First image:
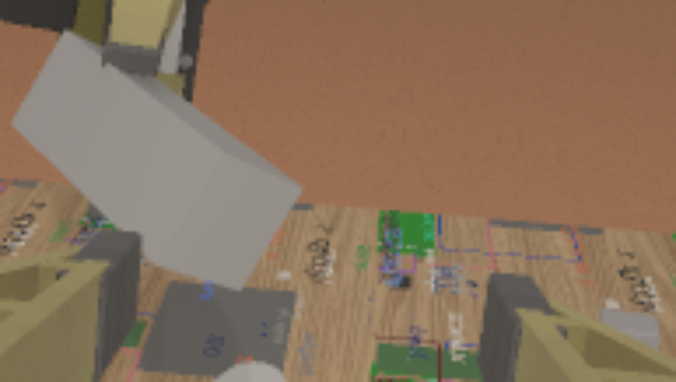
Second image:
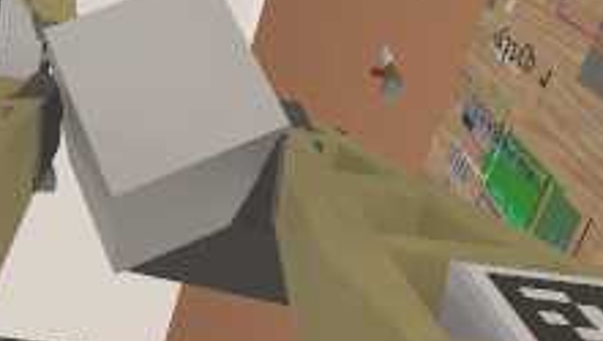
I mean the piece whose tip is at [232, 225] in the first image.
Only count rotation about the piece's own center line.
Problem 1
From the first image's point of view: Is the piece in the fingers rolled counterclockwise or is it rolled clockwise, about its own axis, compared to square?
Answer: Clockwise
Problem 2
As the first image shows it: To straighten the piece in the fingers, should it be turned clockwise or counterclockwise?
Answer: Counterclockwise
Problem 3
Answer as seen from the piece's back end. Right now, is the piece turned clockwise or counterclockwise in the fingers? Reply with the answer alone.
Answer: Counterclockwise
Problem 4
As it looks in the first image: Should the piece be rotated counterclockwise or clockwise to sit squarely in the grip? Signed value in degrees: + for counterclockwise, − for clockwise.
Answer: 30
